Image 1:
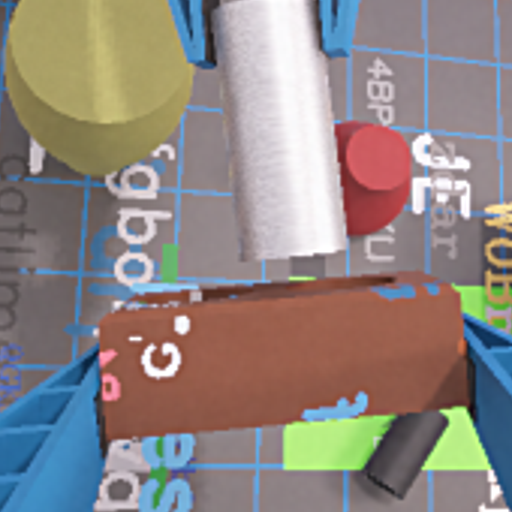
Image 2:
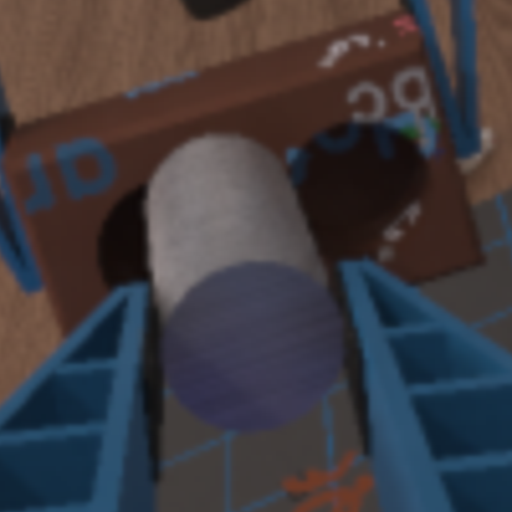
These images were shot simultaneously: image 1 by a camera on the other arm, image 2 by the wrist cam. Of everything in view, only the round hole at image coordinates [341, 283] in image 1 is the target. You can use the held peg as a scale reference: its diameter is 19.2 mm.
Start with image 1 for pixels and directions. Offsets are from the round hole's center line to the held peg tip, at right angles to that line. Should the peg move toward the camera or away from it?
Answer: away

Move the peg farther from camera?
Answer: Yes

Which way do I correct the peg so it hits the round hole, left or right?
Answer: right

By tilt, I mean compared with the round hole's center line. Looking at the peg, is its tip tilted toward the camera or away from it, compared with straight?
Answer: toward

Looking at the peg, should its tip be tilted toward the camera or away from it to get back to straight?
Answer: away

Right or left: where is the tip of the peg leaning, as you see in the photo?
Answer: right

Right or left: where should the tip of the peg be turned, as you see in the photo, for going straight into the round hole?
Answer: left
